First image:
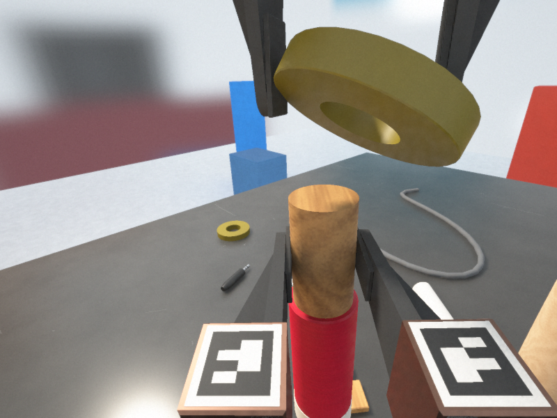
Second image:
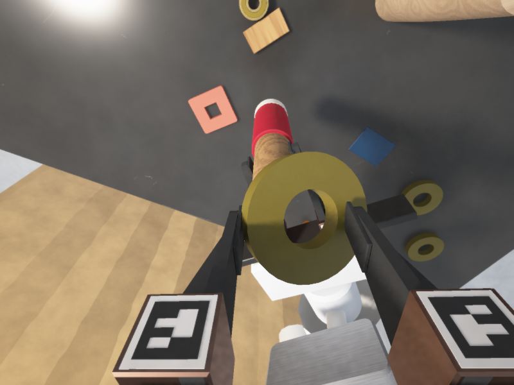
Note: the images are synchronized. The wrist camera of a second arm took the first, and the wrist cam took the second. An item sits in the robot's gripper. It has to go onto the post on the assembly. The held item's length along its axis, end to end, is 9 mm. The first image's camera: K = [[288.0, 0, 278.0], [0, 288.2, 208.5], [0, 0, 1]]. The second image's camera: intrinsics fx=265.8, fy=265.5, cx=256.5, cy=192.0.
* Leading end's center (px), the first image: (358, 124)
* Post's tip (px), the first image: (323, 196)
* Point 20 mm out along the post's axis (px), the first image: (323, 131)
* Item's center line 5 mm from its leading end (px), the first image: (367, 106)
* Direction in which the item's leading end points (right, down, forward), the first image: [-0.44, 0.89, 0.11]
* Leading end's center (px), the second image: (301, 215)
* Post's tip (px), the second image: (275, 185)
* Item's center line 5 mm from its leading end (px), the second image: (307, 217)
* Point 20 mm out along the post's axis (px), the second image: (276, 211)
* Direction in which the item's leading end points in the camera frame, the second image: [-0.31, -0.07, 0.95]
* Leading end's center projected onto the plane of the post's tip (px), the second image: (295, 186)
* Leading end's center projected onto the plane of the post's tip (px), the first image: (354, 200)
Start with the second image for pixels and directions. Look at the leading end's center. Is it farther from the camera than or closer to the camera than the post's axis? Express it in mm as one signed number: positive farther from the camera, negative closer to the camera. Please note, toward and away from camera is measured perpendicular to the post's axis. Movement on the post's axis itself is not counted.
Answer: 1.9
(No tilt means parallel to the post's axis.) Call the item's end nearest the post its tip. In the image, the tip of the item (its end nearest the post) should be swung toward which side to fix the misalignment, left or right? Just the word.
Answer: right
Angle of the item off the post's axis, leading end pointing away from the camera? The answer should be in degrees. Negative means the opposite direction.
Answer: 26
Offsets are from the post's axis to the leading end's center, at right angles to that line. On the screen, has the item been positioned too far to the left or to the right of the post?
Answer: It has been positioned too far to the right.
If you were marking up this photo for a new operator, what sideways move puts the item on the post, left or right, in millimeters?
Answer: Left, 9.5 mm
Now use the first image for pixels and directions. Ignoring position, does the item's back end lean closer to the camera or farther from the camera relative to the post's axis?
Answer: Farther
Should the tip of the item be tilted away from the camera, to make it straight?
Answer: Yes
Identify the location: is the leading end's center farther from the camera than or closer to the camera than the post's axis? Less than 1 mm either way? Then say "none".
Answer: Closer
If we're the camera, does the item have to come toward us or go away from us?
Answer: away from us
